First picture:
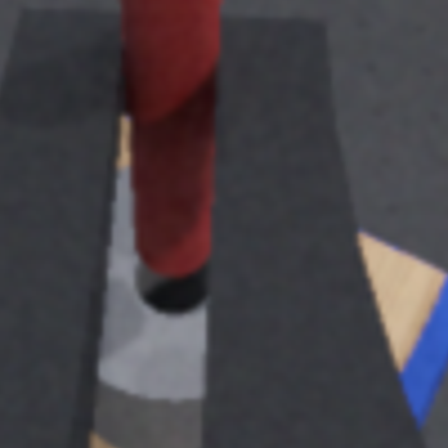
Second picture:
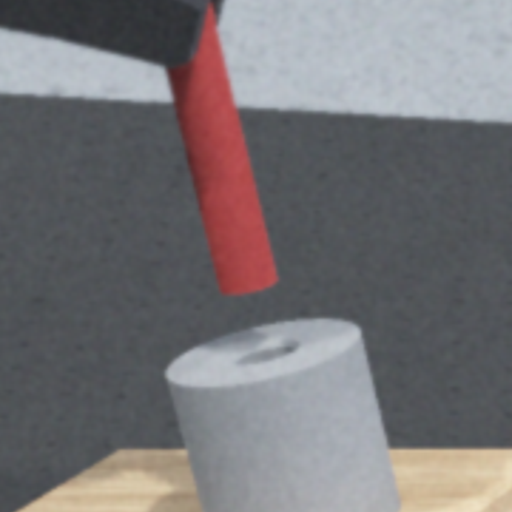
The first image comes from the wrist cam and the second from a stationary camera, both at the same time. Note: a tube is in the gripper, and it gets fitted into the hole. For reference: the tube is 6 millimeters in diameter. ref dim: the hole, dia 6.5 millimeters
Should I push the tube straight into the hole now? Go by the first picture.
Yes. It's lined up and straight, so slide it straight in.
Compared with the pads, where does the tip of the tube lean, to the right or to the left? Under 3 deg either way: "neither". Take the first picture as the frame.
neither
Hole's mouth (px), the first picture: (173, 274)
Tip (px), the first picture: (173, 239)
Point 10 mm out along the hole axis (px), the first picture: (172, 229)
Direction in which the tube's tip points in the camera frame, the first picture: [-0.02, 0.50, 0.87]
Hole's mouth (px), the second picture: (263, 352)
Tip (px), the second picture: (248, 285)
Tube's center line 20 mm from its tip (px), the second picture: (203, 97)
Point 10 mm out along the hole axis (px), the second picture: (240, 261)
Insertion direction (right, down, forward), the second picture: [0.17, 0.91, 0.38]
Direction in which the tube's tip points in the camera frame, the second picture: [0.16, 0.91, 0.39]
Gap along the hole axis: 7 mm
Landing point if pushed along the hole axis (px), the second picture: (265, 351)
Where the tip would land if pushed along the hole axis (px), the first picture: (173, 272)
